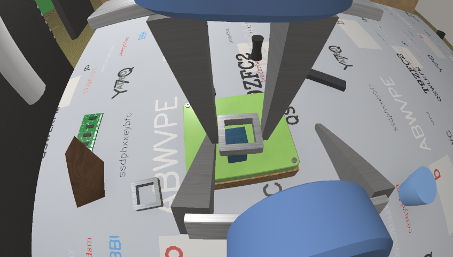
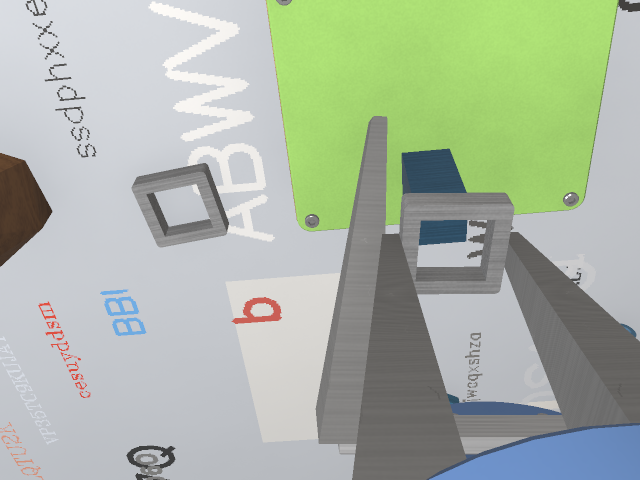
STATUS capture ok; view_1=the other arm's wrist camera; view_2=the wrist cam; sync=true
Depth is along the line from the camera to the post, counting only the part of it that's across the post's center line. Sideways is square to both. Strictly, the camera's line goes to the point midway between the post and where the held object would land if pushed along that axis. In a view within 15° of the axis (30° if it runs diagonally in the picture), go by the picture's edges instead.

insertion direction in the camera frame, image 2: [0.00, -0.57, 0.82]
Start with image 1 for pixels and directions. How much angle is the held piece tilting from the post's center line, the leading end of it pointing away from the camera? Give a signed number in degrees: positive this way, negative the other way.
-3
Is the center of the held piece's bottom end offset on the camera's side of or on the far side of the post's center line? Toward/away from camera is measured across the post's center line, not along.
camera's side
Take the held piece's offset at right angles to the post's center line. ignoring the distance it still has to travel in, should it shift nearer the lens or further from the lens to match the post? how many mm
further from the lens, 2.3 mm
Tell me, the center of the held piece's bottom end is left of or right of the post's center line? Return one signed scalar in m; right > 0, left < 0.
+0.0025
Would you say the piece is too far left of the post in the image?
No
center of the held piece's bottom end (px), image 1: (239, 136)
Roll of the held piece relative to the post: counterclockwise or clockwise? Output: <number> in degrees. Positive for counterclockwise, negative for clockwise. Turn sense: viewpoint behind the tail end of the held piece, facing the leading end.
-5
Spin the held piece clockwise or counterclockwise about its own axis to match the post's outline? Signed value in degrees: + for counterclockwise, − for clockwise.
+5
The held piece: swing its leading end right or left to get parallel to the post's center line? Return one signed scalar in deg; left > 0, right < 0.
+1
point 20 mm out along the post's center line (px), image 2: (452, 260)
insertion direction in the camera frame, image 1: [0.04, 0.52, 0.85]
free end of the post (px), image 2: (440, 221)
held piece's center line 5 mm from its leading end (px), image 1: (239, 132)
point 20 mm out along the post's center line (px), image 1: (236, 122)
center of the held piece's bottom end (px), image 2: (449, 237)
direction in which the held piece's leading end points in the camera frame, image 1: [0.04, 0.56, 0.82]
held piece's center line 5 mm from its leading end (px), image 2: (452, 246)
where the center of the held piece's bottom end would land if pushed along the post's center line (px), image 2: (446, 228)
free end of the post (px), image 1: (236, 136)
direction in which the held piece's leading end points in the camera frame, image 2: [0.00, -0.53, 0.85]
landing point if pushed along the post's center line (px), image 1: (239, 139)
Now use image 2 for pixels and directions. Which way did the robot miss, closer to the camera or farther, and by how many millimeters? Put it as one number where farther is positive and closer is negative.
+3.2 mm
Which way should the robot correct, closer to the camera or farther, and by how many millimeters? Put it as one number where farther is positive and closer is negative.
-3.2 mm
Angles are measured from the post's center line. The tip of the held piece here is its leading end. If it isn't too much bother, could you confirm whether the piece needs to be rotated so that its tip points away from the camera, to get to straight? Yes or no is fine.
No
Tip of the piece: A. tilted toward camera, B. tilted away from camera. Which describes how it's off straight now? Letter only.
B
